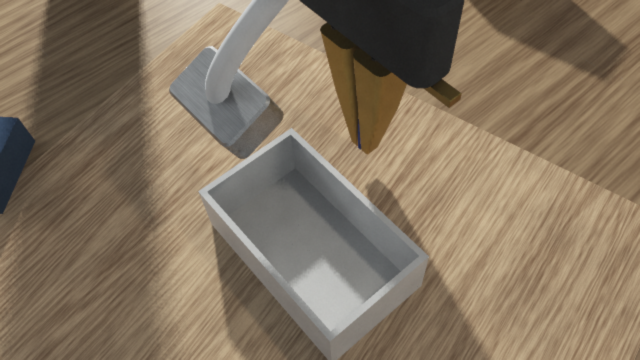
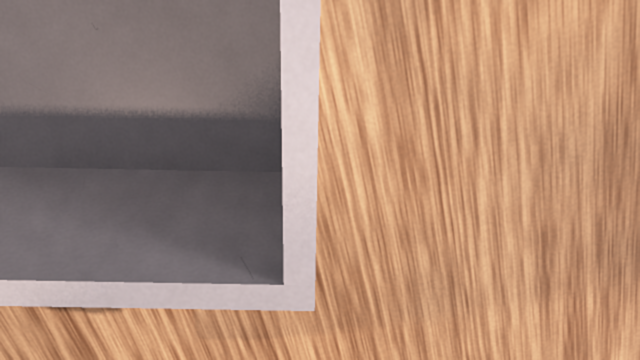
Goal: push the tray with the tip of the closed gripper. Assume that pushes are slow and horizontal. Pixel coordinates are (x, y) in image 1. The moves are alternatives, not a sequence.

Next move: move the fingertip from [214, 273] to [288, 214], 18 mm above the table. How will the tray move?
It slides, and turns clockwise by about 25° (seen from above).

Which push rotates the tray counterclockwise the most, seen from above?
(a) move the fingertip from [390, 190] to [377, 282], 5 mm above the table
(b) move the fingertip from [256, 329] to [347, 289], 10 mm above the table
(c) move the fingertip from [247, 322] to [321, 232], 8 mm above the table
(b)

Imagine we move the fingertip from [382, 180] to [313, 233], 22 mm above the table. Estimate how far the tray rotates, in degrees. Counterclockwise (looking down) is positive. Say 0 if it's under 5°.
0

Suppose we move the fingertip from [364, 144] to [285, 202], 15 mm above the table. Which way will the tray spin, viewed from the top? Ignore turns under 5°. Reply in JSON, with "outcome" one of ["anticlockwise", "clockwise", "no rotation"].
{"outcome": "anticlockwise"}

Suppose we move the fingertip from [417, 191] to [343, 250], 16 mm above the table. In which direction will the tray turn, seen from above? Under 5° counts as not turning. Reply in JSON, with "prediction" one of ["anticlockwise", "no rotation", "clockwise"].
{"prediction": "clockwise"}
